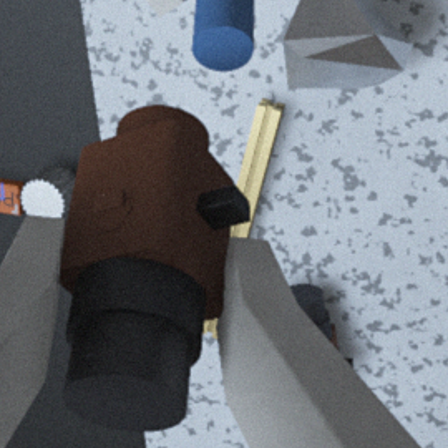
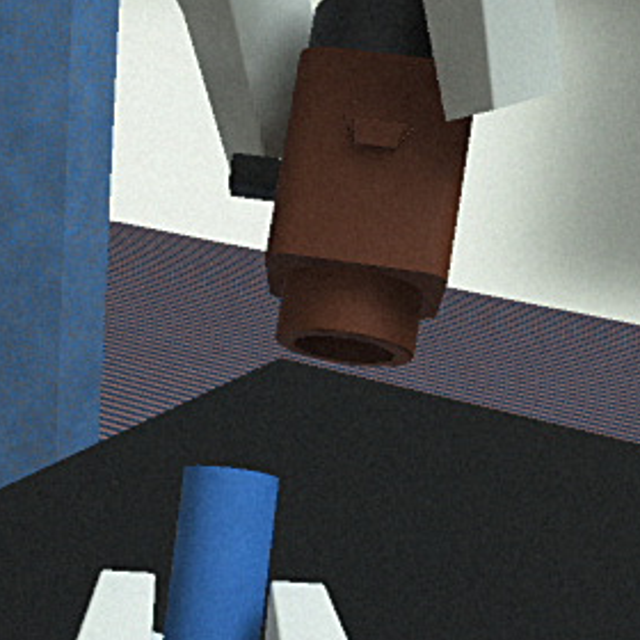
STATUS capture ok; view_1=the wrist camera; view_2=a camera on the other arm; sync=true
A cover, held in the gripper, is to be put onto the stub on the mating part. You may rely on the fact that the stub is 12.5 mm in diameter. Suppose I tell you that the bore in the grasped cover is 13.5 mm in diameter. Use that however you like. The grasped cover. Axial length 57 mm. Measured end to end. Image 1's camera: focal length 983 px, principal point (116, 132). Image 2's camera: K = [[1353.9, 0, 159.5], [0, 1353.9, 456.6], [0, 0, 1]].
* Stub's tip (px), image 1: (222, 49)
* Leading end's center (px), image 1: (163, 135)
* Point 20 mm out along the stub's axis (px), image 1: (219, 121)
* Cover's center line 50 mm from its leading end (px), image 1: (129, 365)
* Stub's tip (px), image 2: (231, 473)
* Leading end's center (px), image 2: (343, 349)
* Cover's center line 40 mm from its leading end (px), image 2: (389, 67)
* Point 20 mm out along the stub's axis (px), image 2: (249, 326)
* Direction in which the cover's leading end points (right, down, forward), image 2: [-0.18, 0.98, -0.13]
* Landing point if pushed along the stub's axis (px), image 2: (328, 485)
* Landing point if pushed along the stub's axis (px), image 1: (169, 71)

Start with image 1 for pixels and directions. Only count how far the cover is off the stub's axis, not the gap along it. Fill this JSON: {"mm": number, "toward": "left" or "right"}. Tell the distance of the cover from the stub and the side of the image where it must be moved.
{"mm": 10.6, "toward": "right"}

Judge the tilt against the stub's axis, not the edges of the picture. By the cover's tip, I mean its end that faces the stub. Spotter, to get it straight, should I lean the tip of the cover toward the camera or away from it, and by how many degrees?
Away from the camera, 2°

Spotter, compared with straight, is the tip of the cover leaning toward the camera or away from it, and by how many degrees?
Toward the camera, 2°

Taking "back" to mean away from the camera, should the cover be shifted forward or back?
forward

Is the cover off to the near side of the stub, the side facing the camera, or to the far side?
far

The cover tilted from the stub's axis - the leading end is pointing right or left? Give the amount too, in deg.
Right, 2°

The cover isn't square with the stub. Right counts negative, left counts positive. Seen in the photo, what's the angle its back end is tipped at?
2°

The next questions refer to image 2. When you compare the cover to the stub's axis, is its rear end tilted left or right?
Right

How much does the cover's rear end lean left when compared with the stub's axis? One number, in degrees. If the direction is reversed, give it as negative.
-3
